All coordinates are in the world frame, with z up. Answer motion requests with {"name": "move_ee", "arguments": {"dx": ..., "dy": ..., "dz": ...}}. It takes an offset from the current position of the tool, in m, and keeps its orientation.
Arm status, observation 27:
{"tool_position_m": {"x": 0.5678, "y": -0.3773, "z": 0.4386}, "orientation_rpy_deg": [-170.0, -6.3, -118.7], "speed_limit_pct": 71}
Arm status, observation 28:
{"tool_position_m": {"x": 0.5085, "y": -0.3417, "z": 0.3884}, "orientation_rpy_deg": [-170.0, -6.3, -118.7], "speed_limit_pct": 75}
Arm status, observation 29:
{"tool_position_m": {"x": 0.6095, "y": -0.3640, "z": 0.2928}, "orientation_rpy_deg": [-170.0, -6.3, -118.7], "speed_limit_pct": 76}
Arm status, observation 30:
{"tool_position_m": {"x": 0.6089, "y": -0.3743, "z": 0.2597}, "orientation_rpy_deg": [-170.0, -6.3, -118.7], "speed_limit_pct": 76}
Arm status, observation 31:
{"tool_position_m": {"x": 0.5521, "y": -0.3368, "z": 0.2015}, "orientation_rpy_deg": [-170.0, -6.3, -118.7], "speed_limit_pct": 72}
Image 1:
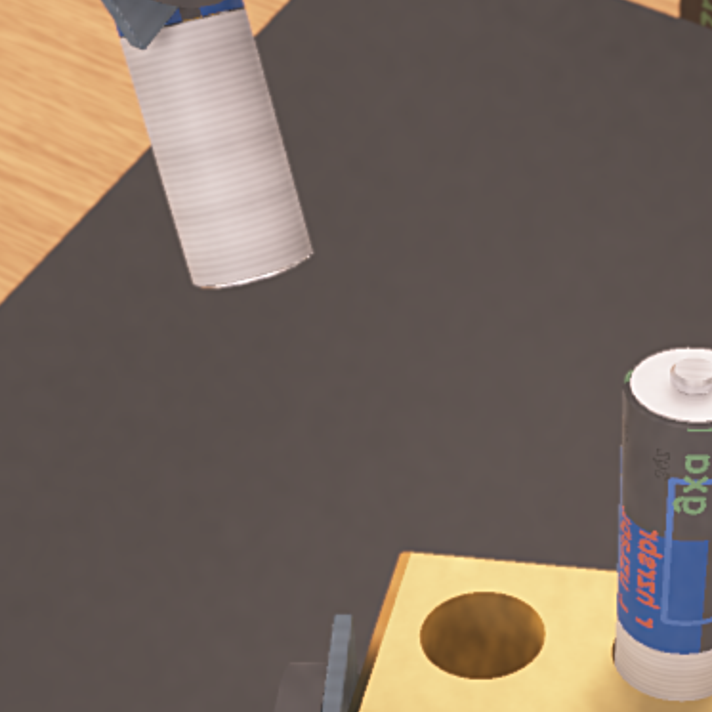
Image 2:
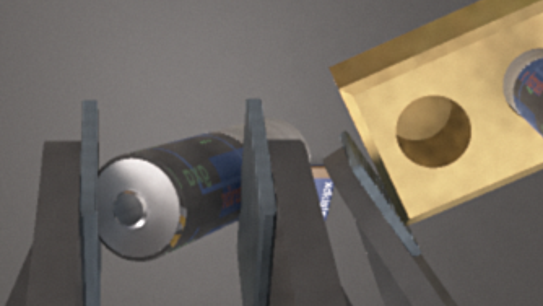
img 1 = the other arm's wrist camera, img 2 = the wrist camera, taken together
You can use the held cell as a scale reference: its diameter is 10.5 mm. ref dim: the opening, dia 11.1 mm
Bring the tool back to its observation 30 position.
{"name": "move_ee", "arguments": {"dx": 0.0568, "dy": -0.0375, "dz": 0.0582}}
